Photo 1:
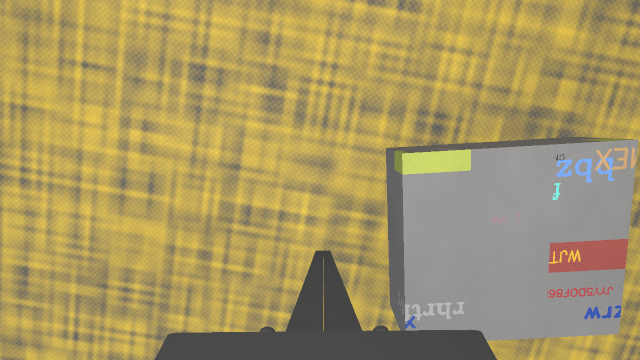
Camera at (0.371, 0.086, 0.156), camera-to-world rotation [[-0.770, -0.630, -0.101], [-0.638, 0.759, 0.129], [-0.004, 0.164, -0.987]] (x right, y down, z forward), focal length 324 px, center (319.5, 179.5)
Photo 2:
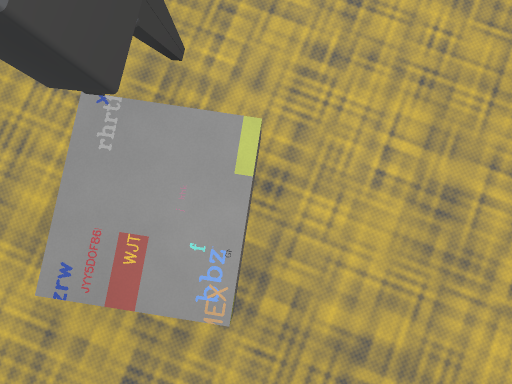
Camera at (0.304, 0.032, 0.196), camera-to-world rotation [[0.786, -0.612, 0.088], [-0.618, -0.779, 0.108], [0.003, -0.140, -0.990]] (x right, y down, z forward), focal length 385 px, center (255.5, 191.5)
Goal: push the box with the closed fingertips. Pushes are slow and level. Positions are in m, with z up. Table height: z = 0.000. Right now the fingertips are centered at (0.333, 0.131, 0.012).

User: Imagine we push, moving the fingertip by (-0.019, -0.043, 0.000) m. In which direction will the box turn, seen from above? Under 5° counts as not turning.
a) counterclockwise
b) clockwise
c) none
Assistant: b
